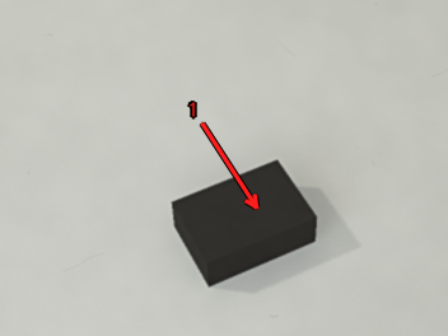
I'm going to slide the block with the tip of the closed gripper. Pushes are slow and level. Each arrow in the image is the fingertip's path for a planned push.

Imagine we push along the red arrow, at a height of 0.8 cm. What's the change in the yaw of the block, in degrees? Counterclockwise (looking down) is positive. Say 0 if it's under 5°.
-41
